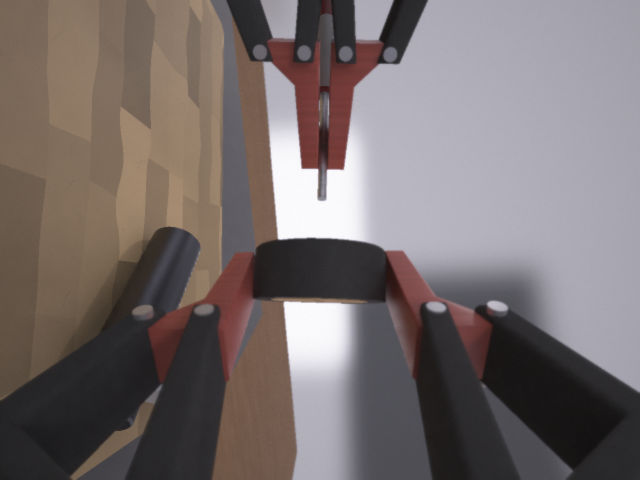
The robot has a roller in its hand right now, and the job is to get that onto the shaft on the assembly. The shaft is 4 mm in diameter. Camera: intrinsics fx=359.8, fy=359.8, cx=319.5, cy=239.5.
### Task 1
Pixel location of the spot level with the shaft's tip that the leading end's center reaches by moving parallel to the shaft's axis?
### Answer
x=321, y=196
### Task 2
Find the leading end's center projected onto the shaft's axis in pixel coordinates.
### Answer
x=320, y=252
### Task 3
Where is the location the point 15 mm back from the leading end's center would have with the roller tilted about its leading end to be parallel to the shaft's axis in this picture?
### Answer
x=319, y=290
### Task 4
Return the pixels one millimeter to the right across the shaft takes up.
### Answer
2.5
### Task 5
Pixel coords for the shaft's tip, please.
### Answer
x=321, y=199
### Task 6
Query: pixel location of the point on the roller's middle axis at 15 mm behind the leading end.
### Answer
x=319, y=291
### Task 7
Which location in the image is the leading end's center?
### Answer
x=320, y=250
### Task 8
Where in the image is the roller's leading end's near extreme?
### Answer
x=320, y=236
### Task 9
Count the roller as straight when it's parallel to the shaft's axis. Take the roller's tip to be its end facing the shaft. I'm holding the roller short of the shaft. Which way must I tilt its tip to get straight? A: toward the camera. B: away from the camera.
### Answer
B
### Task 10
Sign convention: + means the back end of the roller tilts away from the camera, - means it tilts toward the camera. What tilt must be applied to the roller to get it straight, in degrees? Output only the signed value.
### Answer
-9
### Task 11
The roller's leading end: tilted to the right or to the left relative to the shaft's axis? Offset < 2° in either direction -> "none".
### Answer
none
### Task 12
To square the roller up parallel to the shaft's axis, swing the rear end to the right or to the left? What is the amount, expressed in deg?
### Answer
0°
